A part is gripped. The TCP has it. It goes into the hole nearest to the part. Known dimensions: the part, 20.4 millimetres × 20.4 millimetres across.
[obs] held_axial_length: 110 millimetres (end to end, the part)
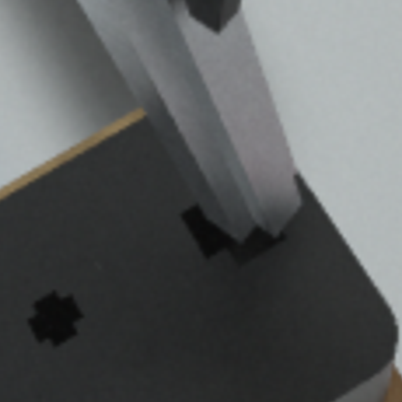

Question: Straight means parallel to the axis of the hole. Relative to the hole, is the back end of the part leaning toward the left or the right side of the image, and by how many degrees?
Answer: Toward the left side, 5 degrees

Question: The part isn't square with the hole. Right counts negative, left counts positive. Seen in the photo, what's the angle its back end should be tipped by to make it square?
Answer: -5°

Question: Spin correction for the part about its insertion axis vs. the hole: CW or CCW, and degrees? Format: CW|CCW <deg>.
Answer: CW 21

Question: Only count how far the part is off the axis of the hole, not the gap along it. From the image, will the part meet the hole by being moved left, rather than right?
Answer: Yes

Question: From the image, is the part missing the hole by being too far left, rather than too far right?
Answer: No

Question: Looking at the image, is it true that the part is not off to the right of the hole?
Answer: No

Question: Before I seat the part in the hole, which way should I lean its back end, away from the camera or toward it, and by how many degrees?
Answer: Toward the camera, by 3 degrees.
